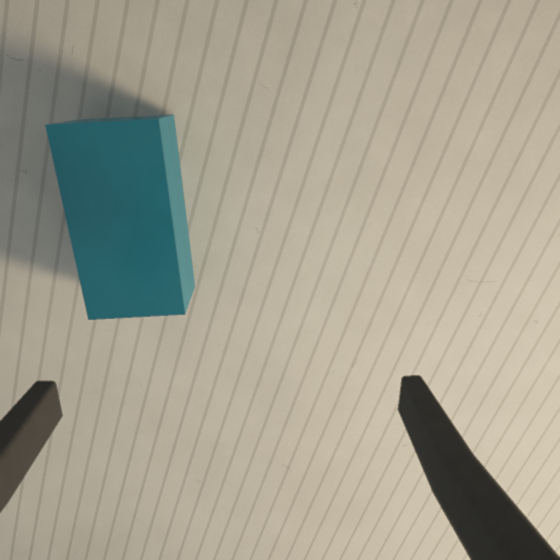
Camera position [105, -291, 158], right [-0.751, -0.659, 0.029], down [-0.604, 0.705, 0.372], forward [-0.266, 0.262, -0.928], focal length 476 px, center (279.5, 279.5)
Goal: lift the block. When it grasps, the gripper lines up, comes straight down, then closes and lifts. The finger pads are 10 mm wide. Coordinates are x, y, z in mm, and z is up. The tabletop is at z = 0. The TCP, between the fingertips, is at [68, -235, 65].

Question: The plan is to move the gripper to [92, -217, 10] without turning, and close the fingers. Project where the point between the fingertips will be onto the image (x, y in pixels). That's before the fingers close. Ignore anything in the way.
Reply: [151, 294]

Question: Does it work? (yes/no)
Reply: yes
